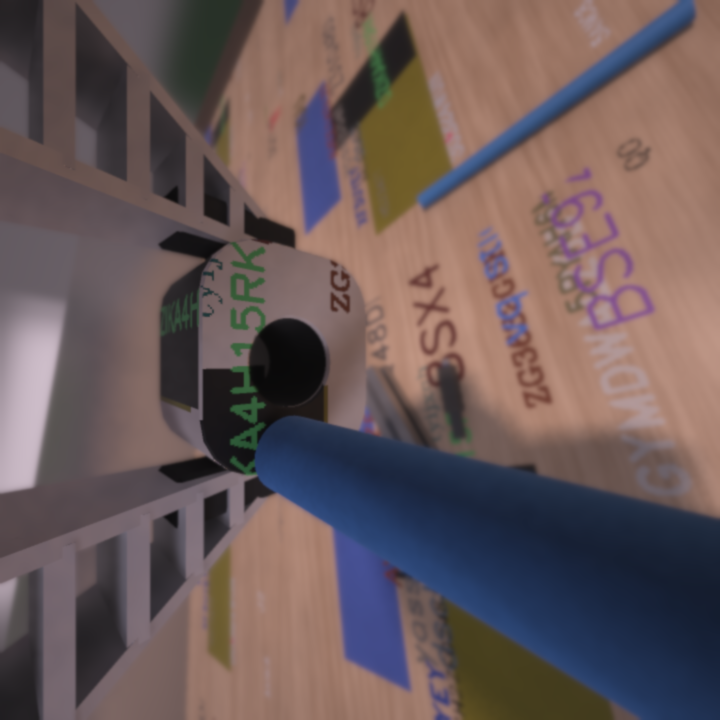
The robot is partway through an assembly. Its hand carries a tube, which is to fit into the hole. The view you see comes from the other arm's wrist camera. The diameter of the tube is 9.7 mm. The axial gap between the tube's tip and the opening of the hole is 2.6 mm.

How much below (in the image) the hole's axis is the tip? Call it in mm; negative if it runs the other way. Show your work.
Tip at (289, 452), hole at (293, 362)
Gap along the axis ≈ 2.6 mm
Pushed straight in, it lands at (279, 448)
Its miss has a component of 87.2 px down in the image
Scale that way ≈ 7.26 px/mm
Offset = 87.2 / 7.26 = 12.0 mm
=> 12.0
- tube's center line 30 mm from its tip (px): (544, 557)
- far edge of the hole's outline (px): (327, 373)
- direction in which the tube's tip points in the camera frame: [-0.69, 0.00, 0.72]
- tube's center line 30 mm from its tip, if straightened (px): (543, 556)
